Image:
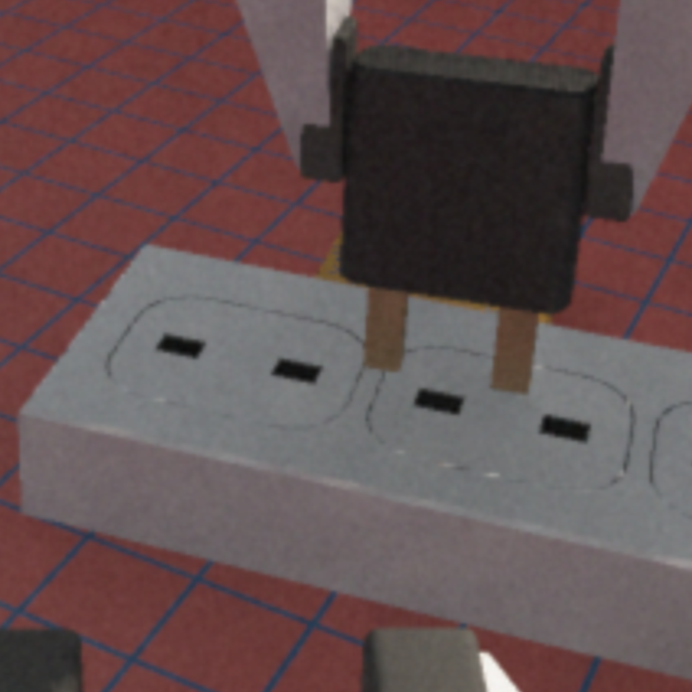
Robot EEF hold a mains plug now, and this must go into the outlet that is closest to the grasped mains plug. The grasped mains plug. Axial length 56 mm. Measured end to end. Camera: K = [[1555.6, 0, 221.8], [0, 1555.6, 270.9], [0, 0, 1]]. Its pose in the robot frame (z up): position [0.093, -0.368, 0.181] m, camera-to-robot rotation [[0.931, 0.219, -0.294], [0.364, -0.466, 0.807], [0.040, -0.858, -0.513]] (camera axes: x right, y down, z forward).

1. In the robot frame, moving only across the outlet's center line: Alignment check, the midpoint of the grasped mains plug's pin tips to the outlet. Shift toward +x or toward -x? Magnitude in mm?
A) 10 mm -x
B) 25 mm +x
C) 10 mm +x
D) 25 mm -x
C
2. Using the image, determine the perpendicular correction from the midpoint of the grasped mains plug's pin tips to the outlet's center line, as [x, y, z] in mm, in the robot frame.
[10.0, 2.8, 0.0]
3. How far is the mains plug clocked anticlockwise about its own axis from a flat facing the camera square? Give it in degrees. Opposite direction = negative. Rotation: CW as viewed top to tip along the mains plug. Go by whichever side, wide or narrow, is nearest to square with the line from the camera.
-8
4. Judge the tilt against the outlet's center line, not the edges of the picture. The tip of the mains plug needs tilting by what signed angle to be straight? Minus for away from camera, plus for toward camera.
-4°
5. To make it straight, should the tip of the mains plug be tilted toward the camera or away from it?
The tip should be tilted 4° away from the camera.
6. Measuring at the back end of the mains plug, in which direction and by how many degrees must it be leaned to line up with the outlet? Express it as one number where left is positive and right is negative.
-2°
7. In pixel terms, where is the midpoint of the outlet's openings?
(501, 414)
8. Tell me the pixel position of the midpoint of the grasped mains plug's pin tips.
(446, 376)
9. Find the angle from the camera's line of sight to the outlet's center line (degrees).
55 degrees
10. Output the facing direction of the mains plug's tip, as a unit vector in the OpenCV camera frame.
[-0.02, 0.90, 0.44]
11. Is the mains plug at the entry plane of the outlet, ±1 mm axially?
no
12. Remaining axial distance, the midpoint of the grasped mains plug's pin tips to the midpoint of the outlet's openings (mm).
7 mm
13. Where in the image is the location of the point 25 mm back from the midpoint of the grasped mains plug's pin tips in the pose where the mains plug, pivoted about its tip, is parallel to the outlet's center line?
(463, 250)
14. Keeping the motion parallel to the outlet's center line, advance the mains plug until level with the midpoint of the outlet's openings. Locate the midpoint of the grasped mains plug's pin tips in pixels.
(441, 409)
